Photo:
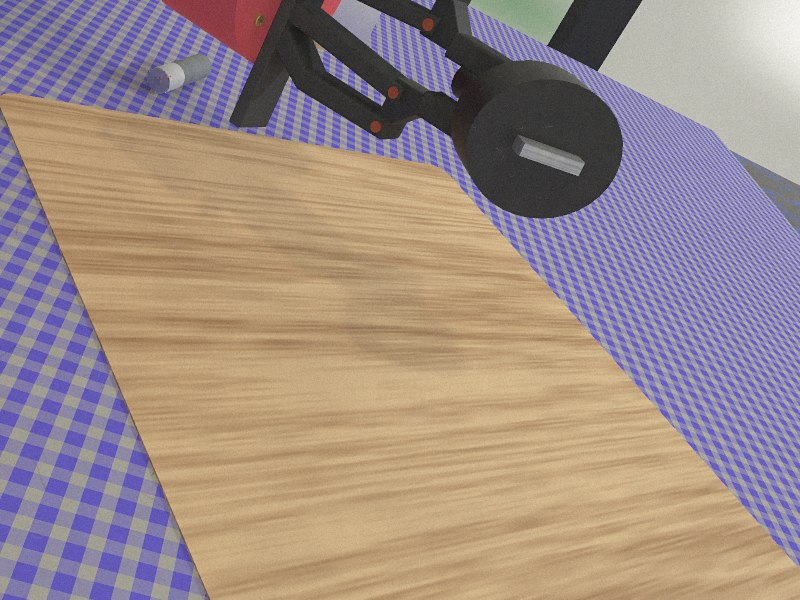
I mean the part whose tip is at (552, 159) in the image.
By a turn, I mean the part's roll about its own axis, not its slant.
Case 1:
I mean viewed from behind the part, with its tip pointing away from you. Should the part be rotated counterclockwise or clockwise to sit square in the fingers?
counterclockwise

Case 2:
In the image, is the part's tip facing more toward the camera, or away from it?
toward

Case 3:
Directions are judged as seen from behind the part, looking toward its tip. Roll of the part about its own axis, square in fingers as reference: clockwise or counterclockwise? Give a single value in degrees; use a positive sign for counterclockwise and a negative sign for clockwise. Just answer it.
-6
